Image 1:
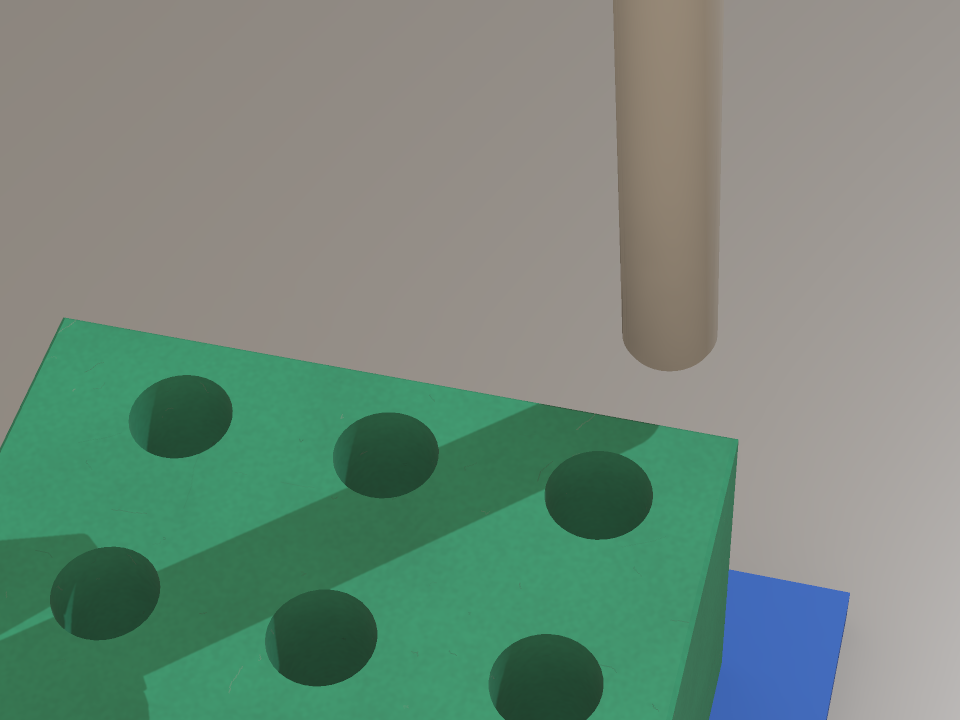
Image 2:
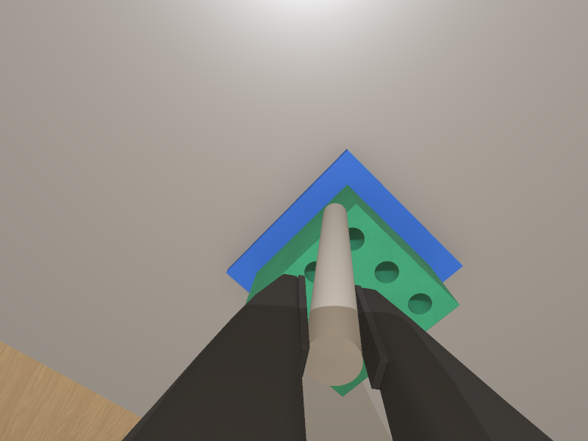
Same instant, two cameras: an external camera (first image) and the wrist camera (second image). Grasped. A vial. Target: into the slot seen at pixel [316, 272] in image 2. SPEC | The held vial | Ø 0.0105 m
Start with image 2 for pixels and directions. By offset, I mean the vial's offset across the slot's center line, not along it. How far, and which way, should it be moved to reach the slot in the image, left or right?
11.1 mm left
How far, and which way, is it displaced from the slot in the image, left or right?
11.1 mm right
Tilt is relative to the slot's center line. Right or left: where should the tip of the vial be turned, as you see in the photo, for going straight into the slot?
left
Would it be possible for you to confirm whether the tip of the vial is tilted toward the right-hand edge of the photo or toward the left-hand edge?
It is tilted toward the right-hand edge.
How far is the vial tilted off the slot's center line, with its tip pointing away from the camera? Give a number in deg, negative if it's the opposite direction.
+1
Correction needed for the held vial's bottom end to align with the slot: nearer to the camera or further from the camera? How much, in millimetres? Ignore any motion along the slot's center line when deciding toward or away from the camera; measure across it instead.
Further, 31.3 mm
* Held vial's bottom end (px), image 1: [669, 339]
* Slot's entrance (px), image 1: [385, 454]
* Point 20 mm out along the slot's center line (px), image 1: [370, 342]
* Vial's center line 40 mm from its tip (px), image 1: [668, 64]
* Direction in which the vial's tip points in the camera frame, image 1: [0.07, 0.66, 0.75]
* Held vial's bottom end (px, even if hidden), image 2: [335, 214]
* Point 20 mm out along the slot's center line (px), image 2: [316, 291]
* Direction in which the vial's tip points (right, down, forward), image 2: [0.11, -0.27, 0.96]
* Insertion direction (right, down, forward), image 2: [0.05, -0.28, 0.96]
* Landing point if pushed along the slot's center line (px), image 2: [334, 209]
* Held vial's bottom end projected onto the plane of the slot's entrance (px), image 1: [668, 384]
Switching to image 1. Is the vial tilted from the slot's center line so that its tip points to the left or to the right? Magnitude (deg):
Right, 1°
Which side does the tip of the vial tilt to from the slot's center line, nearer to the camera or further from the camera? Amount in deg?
Nearer, 3°
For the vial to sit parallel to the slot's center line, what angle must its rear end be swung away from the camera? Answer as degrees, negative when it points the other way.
-3
